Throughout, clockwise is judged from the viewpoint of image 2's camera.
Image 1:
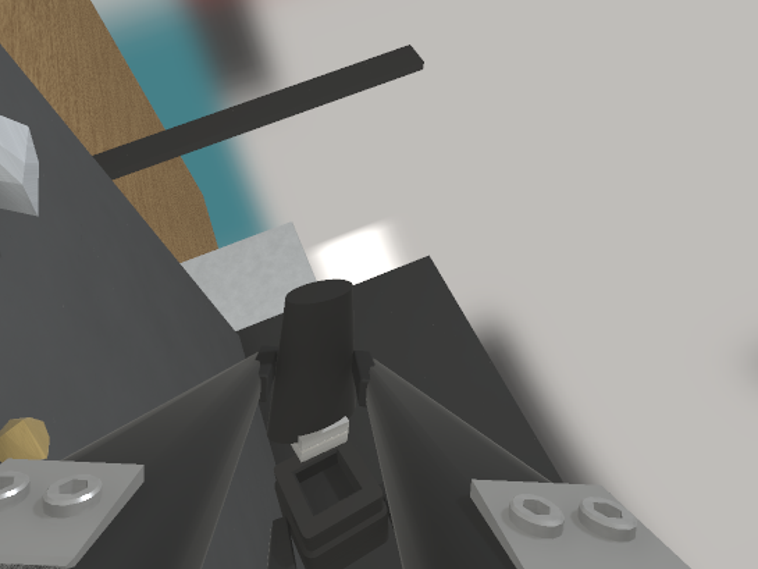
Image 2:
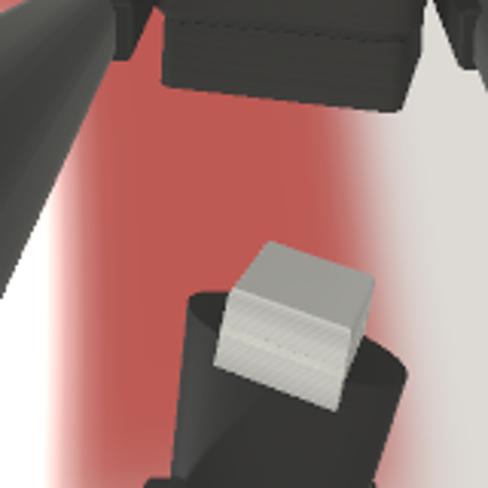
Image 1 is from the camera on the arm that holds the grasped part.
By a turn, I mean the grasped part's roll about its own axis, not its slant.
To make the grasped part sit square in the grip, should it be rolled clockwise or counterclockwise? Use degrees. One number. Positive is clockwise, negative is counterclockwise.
-31
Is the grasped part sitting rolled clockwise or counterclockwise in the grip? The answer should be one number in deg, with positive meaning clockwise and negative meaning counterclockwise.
+31
